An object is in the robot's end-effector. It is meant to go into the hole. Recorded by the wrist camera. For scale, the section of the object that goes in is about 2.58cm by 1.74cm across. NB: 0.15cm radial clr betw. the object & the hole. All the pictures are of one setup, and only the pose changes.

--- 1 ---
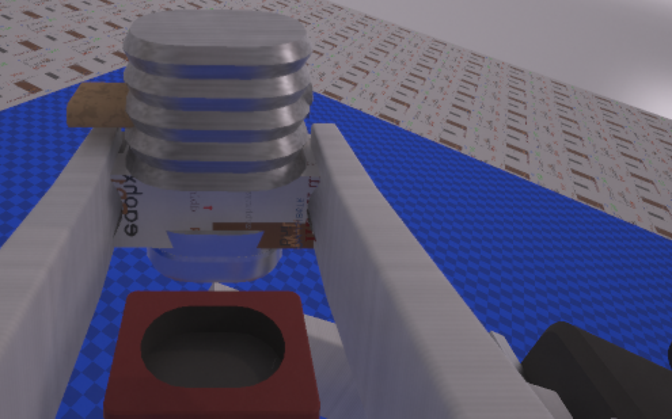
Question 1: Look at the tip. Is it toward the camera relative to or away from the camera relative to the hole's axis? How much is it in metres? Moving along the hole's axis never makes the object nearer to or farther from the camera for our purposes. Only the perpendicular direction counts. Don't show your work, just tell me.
0.0000 m
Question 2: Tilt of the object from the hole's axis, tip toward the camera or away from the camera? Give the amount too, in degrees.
0°
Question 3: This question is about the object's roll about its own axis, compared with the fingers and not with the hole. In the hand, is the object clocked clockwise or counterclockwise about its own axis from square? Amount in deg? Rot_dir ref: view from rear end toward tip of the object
0°
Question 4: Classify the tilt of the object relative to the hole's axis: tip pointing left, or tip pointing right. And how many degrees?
0°

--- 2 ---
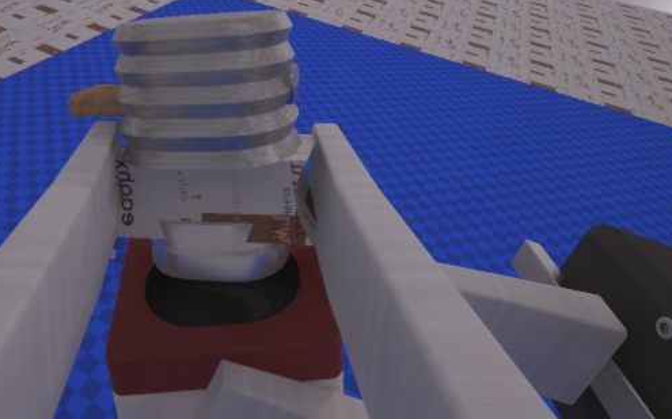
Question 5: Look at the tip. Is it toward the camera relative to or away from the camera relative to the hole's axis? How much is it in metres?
Away, 0.0022 m
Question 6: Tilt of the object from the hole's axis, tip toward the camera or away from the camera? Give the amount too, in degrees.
Toward, 17°
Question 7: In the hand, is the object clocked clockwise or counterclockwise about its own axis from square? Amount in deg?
Clockwise, 16°
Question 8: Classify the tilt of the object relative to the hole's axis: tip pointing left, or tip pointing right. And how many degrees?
Left, 2°

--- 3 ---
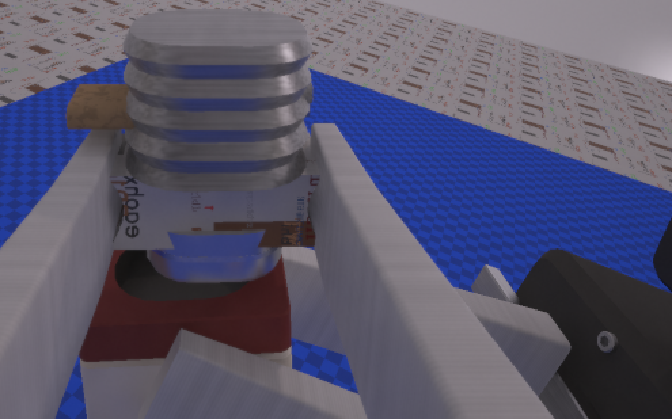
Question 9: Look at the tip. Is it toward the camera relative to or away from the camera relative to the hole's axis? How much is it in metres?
Toward, 0.0048 m
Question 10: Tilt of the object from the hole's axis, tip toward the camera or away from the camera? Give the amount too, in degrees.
0°
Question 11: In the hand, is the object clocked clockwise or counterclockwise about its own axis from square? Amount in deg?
Counterclockwise, 2°
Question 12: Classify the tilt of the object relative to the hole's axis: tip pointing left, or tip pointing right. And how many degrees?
Left, 4°
